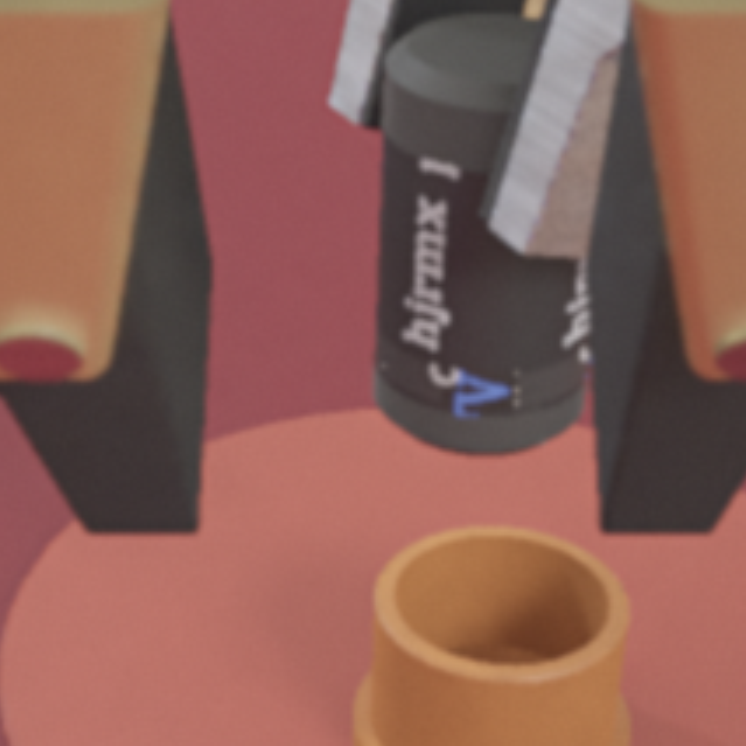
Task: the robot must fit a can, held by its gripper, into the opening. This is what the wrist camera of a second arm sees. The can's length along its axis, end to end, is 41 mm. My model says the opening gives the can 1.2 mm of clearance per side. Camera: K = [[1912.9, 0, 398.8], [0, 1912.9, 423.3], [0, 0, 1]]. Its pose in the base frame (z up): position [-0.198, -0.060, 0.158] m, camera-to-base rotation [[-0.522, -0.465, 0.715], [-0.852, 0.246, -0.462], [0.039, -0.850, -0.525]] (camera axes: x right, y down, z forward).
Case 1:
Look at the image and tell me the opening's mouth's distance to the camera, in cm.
22.6 cm
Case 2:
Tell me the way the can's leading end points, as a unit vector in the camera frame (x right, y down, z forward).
[-0.04, 0.85, 0.52]
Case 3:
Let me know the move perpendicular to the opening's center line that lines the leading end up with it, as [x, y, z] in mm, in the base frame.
[-0.4, -5.1, 0.0]
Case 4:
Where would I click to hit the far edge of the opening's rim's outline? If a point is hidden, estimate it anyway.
(505, 536)
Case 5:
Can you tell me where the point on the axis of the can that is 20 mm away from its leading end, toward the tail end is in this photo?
(489, 244)
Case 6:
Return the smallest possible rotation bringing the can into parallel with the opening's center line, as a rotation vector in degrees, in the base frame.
[0, 0, 0]
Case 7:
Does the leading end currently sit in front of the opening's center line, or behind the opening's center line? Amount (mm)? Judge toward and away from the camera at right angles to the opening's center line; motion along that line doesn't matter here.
2.7 mm in front
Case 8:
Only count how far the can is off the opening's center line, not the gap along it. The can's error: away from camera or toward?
Toward the camera.
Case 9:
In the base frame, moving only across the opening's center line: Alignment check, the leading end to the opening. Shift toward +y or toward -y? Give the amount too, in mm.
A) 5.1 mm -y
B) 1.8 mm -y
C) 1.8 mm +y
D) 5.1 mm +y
A
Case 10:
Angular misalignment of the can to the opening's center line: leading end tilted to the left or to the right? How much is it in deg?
0.0 degrees
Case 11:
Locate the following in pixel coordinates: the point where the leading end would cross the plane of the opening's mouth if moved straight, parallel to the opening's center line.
(463, 608)
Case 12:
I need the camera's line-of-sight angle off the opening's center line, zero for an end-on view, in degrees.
53.4
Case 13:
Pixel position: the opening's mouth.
(502, 597)
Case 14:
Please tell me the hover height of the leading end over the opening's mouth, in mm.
27.0
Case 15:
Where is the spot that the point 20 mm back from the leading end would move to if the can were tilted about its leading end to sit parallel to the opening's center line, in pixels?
(489, 244)
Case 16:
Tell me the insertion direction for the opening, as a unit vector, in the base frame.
[0.00, 0.00, -1.00]
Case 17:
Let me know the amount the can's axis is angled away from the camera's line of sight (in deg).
58.9
